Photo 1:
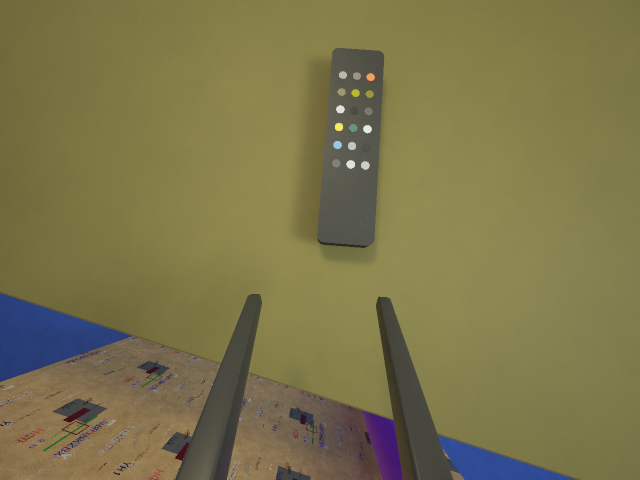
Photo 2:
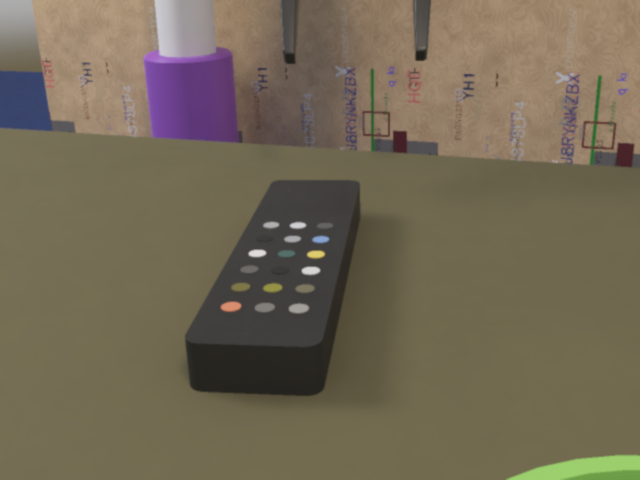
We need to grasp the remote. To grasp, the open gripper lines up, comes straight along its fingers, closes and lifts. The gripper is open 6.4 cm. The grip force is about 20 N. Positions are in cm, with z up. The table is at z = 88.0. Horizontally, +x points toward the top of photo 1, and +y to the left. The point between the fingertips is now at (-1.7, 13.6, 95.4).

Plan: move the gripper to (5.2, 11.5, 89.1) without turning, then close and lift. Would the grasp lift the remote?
Yes.
